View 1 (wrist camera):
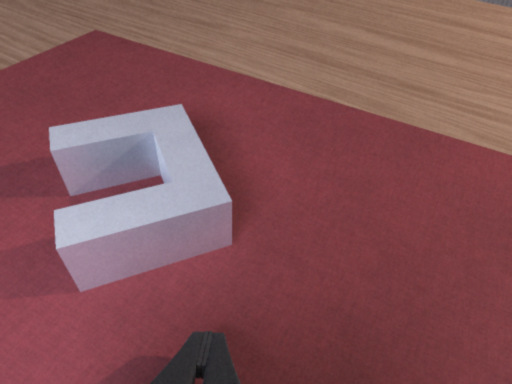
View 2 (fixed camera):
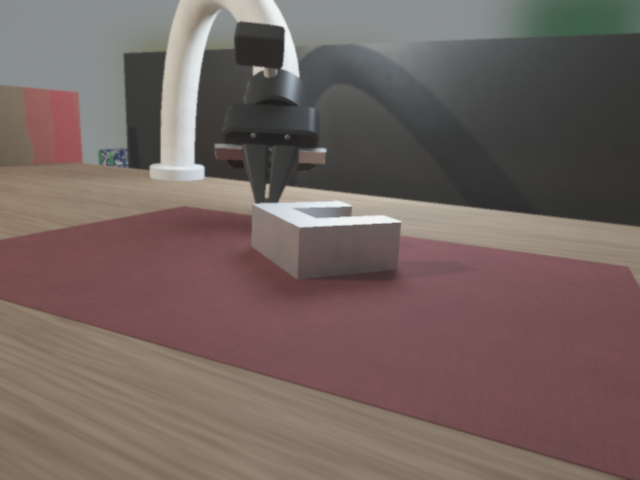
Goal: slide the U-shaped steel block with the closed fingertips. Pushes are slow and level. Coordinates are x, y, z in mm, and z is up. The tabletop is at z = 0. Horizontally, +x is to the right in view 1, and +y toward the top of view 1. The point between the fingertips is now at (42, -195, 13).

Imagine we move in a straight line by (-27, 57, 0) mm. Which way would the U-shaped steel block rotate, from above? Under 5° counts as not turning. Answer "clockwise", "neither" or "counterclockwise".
neither

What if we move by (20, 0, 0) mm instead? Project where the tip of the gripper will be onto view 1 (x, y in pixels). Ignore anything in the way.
(256, 338)

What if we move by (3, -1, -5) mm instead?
(216, 344)
